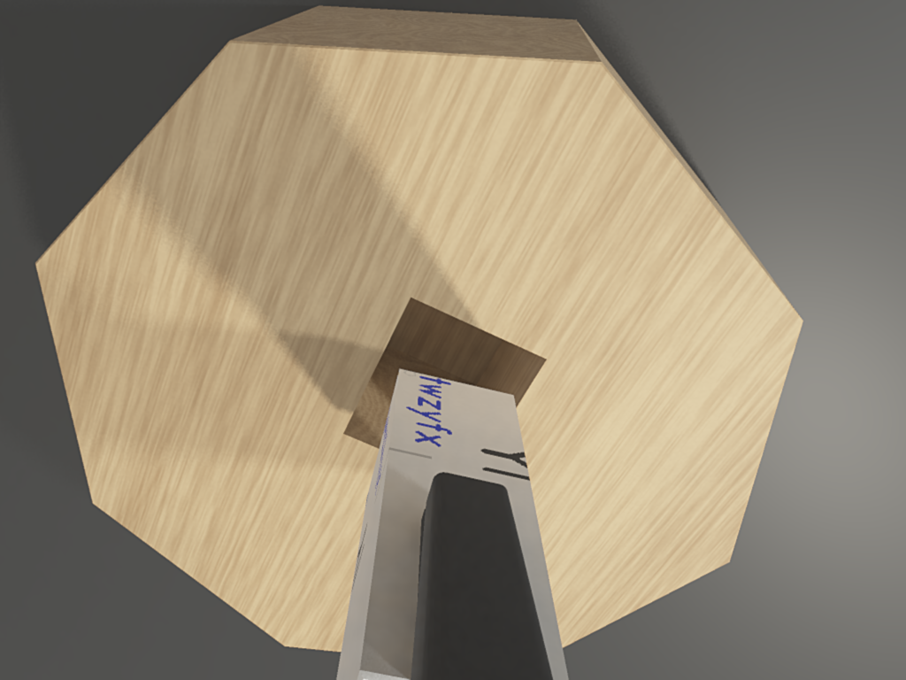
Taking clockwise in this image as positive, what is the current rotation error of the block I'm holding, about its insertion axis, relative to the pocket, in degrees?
-10.8°
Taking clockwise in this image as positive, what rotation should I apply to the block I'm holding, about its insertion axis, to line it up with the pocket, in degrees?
+10.8°
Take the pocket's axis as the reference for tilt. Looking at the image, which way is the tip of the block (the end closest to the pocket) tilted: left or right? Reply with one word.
left
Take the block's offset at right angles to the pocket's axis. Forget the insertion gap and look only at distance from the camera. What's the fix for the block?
Move it toward the camera.
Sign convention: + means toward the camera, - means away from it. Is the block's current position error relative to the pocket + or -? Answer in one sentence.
The error is -.
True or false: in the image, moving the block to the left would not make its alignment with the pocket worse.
True
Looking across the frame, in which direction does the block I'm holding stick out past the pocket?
To the right.
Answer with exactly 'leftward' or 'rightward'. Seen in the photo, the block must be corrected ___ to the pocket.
leftward
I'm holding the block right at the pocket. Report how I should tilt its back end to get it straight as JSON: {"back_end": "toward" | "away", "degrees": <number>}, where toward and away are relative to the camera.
{"back_end": "away", "degrees": 7.3}
